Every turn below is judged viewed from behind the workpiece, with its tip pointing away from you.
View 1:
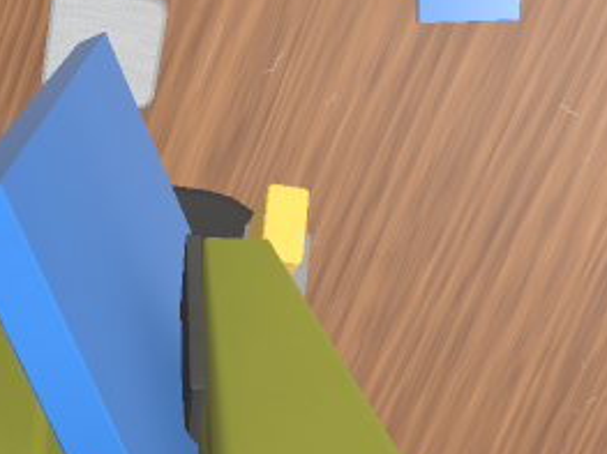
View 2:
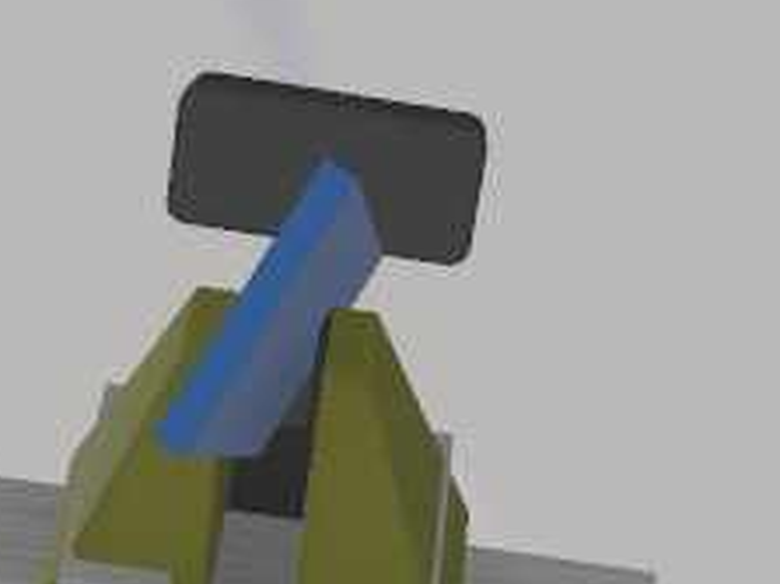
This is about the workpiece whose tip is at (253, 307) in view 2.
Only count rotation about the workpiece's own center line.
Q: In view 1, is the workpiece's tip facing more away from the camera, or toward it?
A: Away
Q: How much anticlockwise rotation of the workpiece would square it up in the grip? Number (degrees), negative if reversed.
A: -24
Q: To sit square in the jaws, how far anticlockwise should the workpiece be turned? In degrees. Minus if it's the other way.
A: -24
